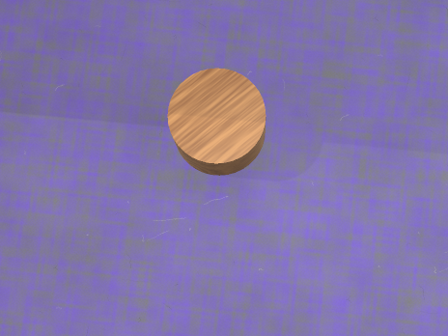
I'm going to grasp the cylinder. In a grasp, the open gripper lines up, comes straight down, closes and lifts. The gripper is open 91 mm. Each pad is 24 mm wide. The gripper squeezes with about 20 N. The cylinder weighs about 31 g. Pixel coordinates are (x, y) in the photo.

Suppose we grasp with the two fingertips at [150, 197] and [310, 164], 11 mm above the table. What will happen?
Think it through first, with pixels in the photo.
Way in: clear.
The fingers overlap it by 13 mm from their tips.
They only catch its edge, so the first finger pushes it aside.
Answer: A finger catches its edge, and pushes it aside.
